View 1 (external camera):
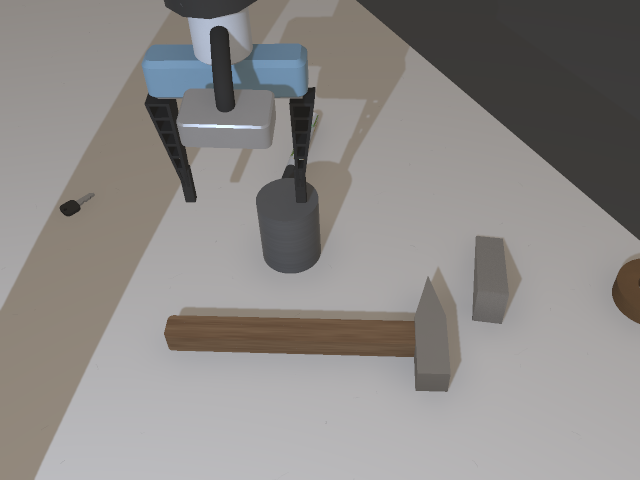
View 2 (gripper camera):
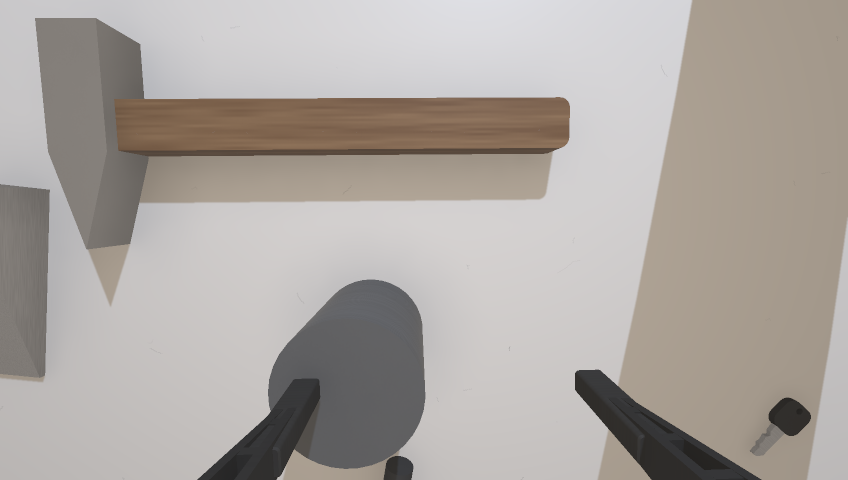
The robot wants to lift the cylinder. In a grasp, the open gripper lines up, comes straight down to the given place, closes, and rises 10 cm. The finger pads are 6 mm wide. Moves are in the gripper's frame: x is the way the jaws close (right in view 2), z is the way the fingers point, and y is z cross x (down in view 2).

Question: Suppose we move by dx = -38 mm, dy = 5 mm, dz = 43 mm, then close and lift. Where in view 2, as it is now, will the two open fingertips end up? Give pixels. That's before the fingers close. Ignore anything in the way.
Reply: (264, 358) and (460, 352)

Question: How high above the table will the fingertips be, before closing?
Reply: 35 mm

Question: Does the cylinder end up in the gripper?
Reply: Yes

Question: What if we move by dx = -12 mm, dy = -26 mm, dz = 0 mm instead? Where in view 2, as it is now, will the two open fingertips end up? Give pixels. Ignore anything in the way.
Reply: (283, 322) and (542, 315)

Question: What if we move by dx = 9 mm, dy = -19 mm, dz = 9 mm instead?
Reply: (347, 329) and (588, 323)
